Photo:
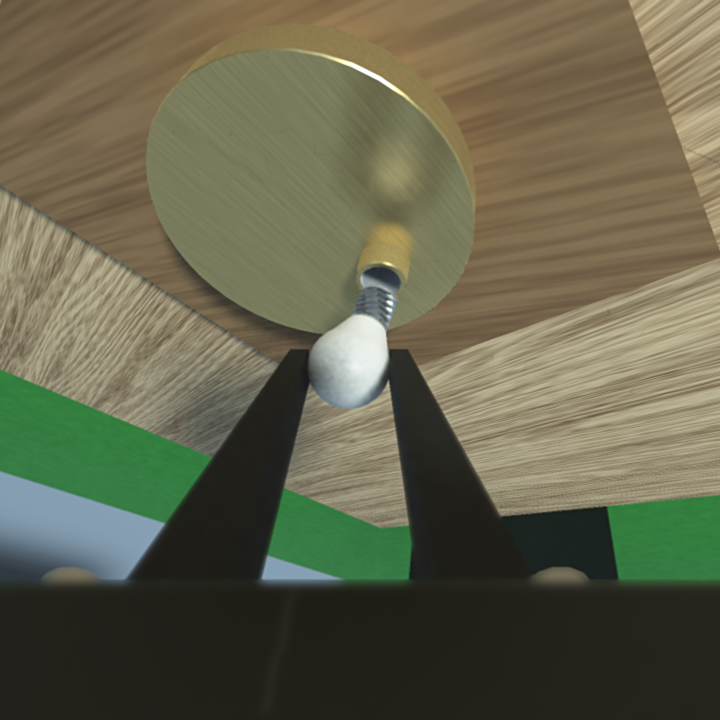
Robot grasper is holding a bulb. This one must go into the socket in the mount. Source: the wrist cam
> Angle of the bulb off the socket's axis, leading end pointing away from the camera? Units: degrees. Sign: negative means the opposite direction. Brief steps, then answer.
If it were straight, the bulb would be seen about 47° from end-on
It's seen about 57° from end-on
Its tail end leans 57 - 47 = 10° away from the camera, so its leading end points towards the camera
=> -10
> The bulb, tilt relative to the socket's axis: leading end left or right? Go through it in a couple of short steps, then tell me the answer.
Leading end at (380, 296)
30 mm back along its center line: (344, 378)
If it were straight, that would be at (365, 376)
The difference has a component of 20.9 px left
At about 3.62 px/mm, that's 20.9 / 3.62 = 5.8 mm
Its tail end leans asin(5.8 / 30) = 11° that way, so its leading end points right
=> right
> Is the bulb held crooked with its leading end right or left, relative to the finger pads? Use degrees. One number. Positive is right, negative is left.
21
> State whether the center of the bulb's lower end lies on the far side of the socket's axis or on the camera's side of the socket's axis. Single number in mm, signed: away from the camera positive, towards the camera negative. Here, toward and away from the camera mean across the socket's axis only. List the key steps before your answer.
Leading end at (380, 296), socket at (380, 282)
Gap along the axis ≈ 8.6 mm
Pushed straight in, it lands at (384, 276)
Its miss has a component of 6.0 px towards the camera
Scale that way ≈ 2.23 px/mm
Offset = 6.0 / 2.23 = 2.7 mm
=> -2.7
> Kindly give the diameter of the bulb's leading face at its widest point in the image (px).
37
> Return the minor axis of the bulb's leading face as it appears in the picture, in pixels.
20
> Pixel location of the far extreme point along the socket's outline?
(378, 295)
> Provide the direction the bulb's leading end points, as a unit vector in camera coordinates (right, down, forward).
[0.36, -0.84, 0.41]
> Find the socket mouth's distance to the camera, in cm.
14.3 cm
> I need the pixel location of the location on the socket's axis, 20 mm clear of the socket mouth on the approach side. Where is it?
(371, 329)
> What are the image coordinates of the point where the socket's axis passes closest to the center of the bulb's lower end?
(376, 301)
